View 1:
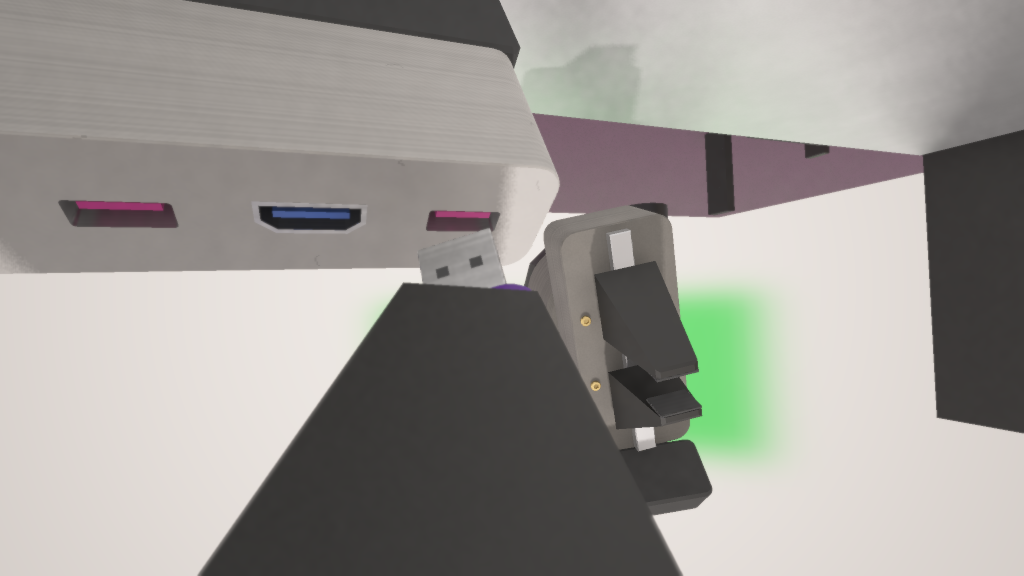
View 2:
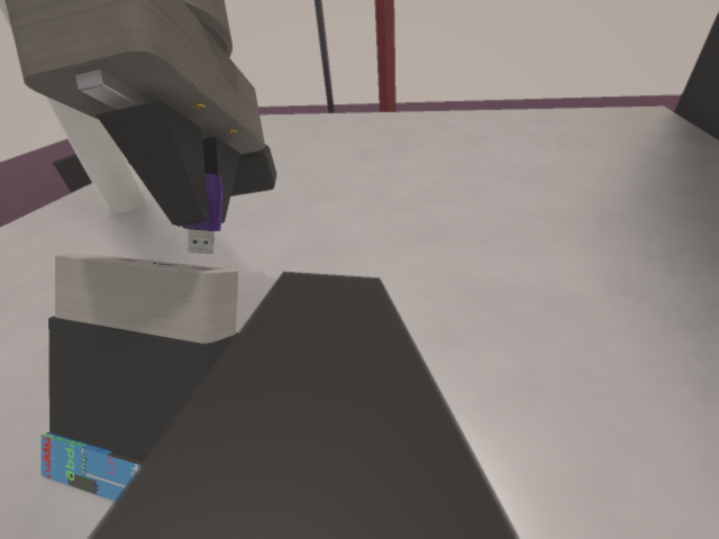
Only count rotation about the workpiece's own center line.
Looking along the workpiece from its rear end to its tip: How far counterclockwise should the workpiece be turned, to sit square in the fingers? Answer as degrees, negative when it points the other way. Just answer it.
-17.0

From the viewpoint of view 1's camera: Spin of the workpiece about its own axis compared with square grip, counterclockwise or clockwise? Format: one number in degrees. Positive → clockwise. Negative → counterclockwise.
-17.0

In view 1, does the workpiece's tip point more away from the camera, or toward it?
Away

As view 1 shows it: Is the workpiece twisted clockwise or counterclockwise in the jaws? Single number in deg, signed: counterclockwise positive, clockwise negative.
17.0
